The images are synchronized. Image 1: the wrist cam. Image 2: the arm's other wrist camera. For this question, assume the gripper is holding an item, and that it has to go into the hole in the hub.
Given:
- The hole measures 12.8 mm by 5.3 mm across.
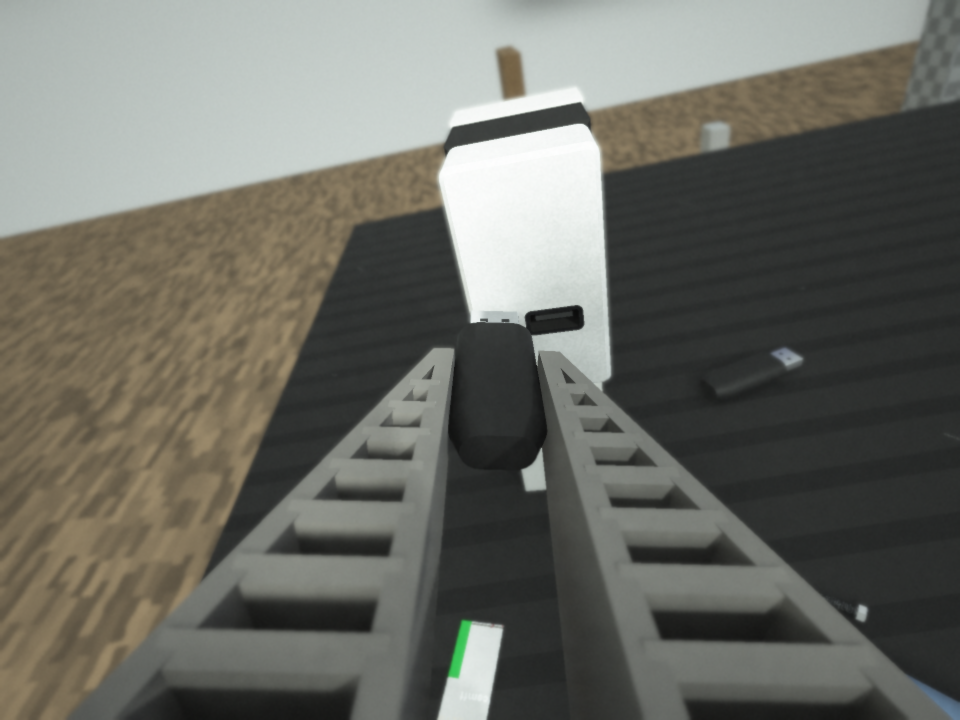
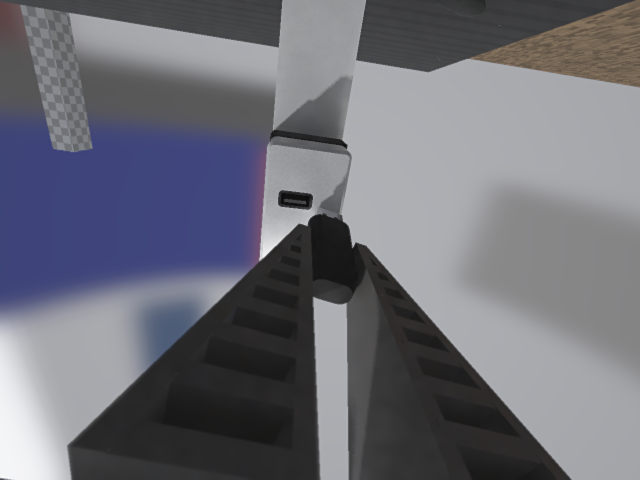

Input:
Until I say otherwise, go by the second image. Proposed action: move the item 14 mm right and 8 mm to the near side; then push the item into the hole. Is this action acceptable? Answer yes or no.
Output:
No. That move goes the wrong way. Swing the item's tail end 5° right and 4° to the near side, pivoting on its tip. Twist it 12° counterclockwise, as seen from its tail end. Move the item 14 mm left and 8 mm to the near side. Then push it straight in.
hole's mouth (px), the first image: x=554, y=320
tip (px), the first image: x=493, y=318
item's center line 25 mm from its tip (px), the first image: x=495, y=369
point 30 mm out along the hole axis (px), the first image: x=563, y=394
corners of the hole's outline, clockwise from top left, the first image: x=528, y=315, x=578, y=308, x=580, y=325, x=531, y=332
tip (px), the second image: x=328, y=215
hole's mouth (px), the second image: x=295, y=200
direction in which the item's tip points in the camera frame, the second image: [0.01, -0.50, 0.86]
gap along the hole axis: 2 mm
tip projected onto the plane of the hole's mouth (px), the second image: x=327, y=213
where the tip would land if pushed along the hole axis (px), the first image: x=494, y=314
